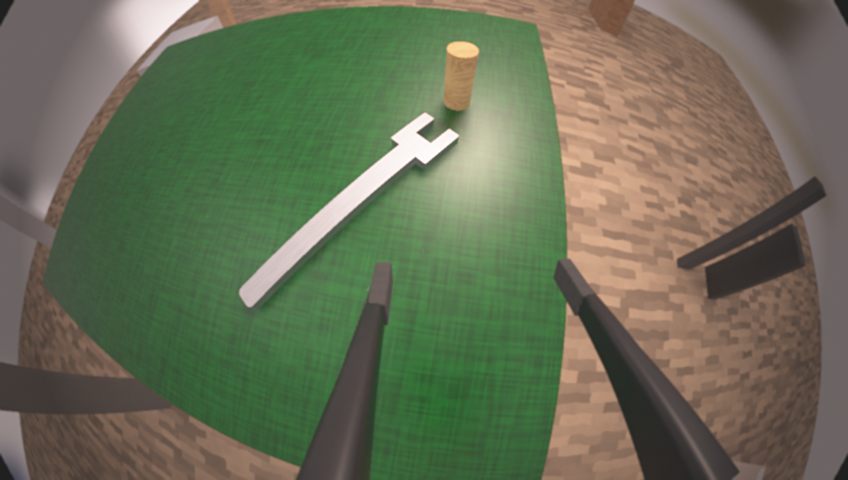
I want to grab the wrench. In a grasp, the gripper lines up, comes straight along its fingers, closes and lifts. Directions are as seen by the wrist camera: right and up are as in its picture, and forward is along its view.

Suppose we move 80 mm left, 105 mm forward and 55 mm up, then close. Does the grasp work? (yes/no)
no
